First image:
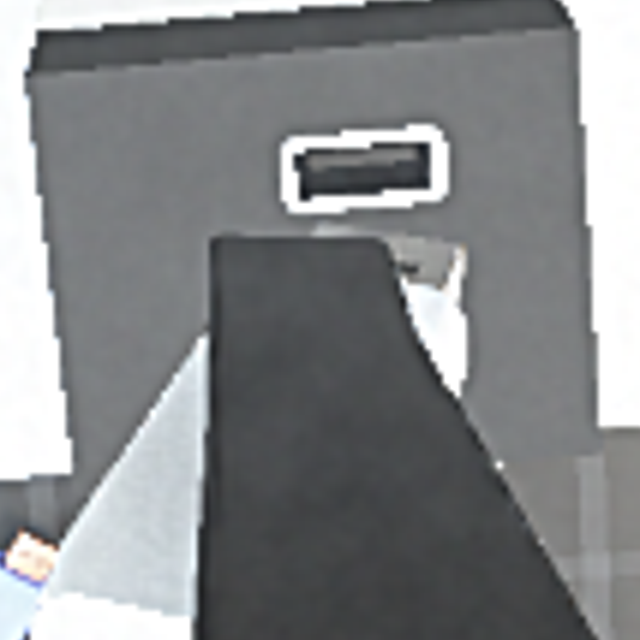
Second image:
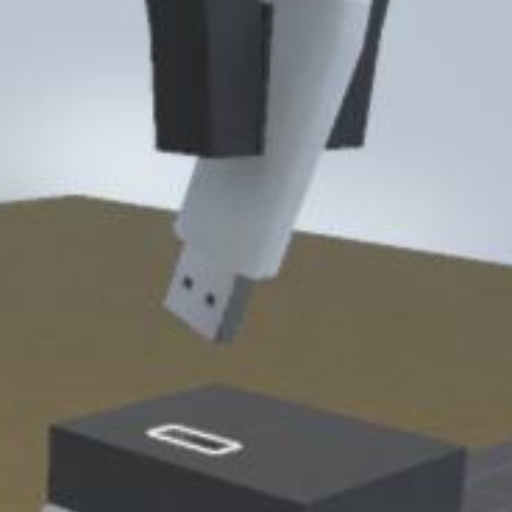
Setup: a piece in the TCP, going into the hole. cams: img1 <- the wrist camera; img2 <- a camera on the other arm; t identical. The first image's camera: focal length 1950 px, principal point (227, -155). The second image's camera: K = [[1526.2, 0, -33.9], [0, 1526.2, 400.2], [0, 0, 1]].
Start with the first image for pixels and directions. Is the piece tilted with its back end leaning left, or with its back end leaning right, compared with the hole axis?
Left
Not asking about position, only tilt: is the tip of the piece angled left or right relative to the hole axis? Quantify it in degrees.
19 degrees right
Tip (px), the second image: (198, 323)
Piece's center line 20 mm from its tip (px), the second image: (240, 204)
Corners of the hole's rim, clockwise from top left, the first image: (292, 150), (431, 138), (434, 189), (297, 201)
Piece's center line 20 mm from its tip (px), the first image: (322, 380)
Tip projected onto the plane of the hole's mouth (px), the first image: (372, 172)
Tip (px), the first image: (389, 256)
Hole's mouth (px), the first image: (363, 169)
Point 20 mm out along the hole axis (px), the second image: (201, 313)
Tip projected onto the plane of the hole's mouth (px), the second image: (191, 438)
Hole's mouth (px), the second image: (193, 439)
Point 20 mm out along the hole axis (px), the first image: (381, 263)
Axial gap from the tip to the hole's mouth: 18.2 mm
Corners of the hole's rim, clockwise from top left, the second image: (153, 433), (173, 427), (235, 445), (214, 451)
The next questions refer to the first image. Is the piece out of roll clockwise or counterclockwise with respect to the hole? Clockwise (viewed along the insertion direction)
Clockwise
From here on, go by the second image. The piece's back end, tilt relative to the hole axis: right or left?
Right
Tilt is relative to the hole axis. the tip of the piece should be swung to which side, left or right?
right
